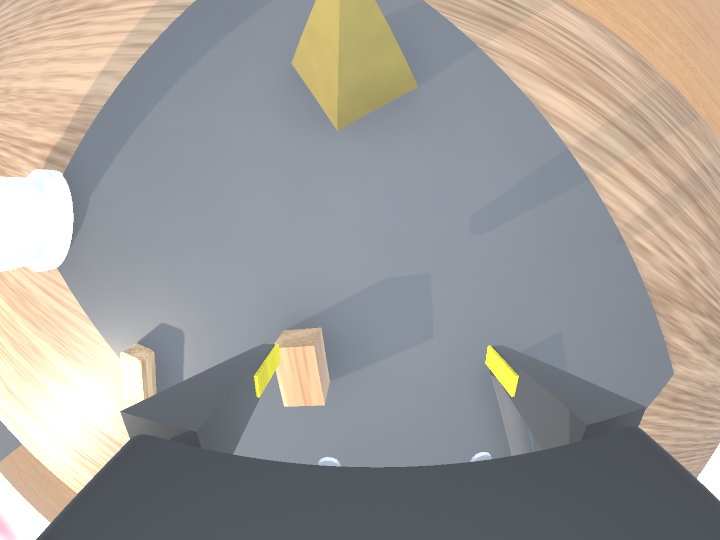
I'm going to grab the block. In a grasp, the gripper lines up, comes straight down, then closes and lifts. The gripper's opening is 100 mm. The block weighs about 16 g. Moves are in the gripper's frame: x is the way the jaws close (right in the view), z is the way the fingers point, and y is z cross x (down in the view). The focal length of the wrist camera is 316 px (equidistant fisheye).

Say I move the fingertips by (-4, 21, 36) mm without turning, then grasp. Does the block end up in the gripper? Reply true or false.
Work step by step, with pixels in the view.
Open fingertips: (290, 359) and (455, 361)
Their height above the table: 11 mm
Way in: a finger hits the block at (282, 366).
Answer: false
